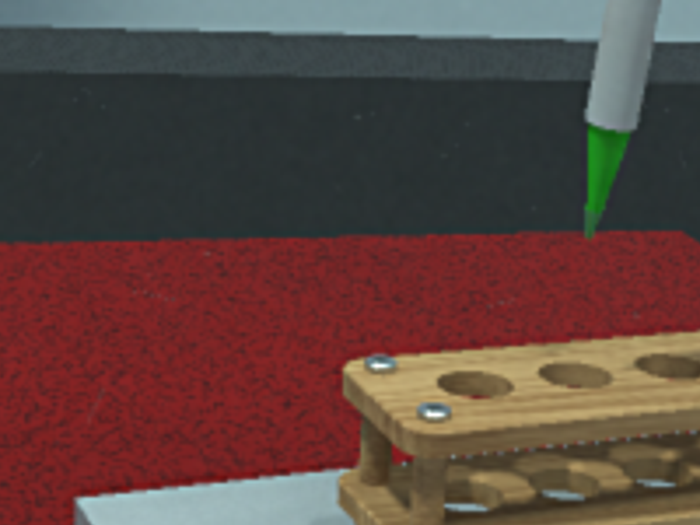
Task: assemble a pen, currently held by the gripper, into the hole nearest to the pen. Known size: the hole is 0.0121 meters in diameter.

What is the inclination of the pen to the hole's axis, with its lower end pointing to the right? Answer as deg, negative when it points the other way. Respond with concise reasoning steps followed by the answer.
Lower end at x=589, y=238
30 mm back along its center line: x=626, y=42
If it were straight, that would be at x=610, y=38
The difference has a component of 16.4 px to the right
At about 6.9 px/mm, that's 16.4 / 6.9 = 2.4 mm
Its upper end leans asin(2.4 / 30) = 5° that way, so its lower end points to the left
So: -5

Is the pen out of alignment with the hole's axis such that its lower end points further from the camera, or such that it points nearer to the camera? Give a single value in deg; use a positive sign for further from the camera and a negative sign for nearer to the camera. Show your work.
If it were straight, the pen would be seen about 74° from end-on
It's seen about 71° from end-on
Its upper end leans 74 - 71 = 3° nearer to the camera, so its lower end points further from the camera
So: 3

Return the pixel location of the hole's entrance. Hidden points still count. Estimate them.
x=575, y=375

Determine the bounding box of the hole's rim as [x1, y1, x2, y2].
[537, 362, 613, 389]

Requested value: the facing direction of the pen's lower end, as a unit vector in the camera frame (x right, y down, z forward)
[-0.17, 0.87, 0.47]

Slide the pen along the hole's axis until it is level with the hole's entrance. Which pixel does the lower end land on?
x=574, y=376
